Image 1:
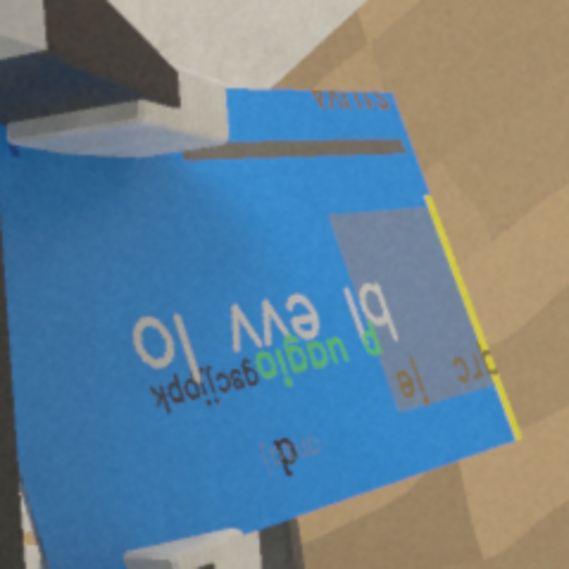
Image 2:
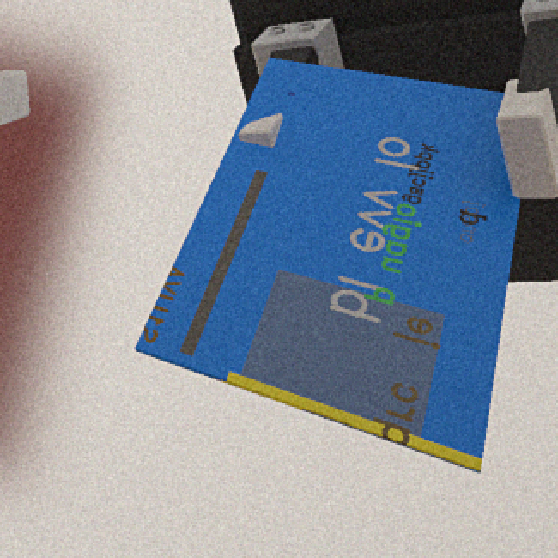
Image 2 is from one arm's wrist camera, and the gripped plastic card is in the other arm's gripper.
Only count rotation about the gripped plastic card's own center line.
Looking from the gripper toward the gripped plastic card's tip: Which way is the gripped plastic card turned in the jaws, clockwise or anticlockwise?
anticlockwise

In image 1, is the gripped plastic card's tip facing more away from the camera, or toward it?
away

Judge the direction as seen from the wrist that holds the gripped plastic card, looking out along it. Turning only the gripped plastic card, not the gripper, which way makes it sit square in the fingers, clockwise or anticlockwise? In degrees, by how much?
clockwise, 16.1 deg

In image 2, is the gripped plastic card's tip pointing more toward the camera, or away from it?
toward

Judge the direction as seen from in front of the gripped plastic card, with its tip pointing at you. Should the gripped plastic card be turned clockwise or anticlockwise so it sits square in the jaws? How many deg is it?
anticlockwise, 16.1 deg
